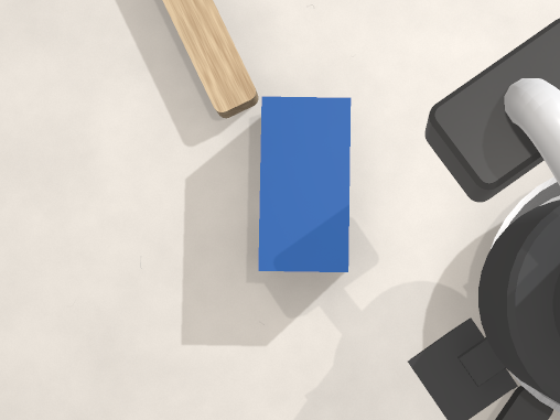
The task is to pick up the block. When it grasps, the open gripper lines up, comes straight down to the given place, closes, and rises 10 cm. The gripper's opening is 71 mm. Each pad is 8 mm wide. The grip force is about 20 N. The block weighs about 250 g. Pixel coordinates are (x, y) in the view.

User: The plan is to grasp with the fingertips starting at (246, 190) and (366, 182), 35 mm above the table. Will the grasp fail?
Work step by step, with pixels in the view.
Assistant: Way in: clear.
The fingers overlap it by 19 mm from their tips.
Width at the pads: 51 mm
Once gripped, the pads press on it about 5° from head-on.
Weight: about 250 g
Center of mass: (305, 187), 1 mm horizontally from the middle of where it's gripped
The pads can hold that.
Answer: No
